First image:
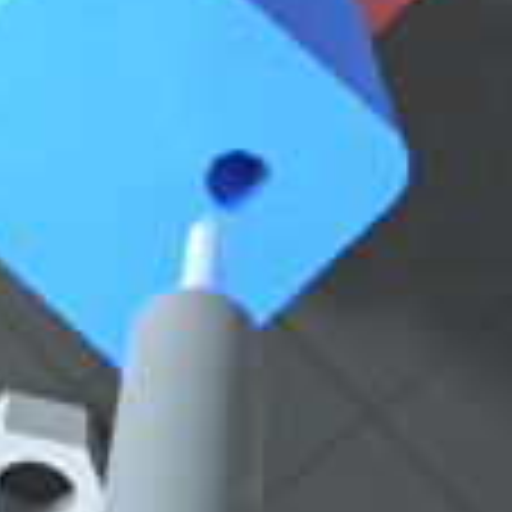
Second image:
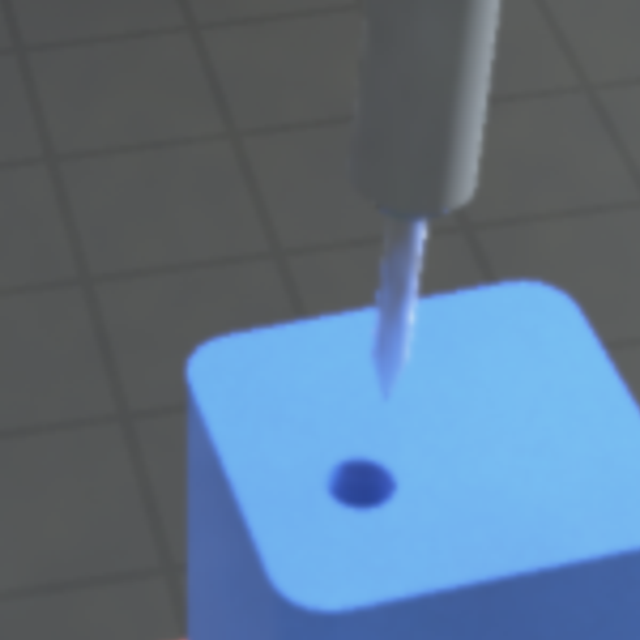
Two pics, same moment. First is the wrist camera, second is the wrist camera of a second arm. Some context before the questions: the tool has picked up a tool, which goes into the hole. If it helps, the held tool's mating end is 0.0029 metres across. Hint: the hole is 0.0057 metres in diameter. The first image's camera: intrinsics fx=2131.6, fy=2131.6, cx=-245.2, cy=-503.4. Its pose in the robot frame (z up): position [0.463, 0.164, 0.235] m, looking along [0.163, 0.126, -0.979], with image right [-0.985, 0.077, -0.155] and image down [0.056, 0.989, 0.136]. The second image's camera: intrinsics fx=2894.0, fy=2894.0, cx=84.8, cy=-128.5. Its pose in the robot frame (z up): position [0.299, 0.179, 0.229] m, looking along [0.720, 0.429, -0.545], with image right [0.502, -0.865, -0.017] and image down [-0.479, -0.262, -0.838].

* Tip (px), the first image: [210, 215]
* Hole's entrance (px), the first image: [239, 181]
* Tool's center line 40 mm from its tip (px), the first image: [182, 496]
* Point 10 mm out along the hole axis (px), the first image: [247, 237]
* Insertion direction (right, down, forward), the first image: [0.15, -0.14, 0.98]
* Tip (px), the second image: [384, 399]
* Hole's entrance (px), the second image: [360, 483]
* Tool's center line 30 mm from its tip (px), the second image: [422, 85]
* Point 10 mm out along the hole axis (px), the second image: [365, 392]
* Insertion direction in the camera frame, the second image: [0.02, 0.84, 0.55]
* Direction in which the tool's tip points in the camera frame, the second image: [-0.04, 0.88, 0.48]
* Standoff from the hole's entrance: 7 mm
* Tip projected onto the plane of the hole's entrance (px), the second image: [381, 465]
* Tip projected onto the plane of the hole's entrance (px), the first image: [206, 175]
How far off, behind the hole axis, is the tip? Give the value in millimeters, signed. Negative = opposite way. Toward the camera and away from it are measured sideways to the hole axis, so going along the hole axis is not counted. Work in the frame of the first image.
-1
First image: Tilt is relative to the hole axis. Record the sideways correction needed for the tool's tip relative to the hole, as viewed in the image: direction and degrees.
Left, 5°
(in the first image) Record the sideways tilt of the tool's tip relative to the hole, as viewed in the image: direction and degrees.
Right, 5°
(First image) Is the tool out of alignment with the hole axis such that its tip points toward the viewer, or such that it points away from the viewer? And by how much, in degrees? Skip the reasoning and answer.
Away, 1°
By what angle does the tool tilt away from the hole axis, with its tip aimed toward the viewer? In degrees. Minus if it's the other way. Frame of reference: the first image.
-1
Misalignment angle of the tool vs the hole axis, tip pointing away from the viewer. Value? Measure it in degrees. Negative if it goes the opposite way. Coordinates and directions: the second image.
-5
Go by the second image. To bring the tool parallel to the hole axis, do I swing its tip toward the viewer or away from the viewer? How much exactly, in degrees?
Away, 5°
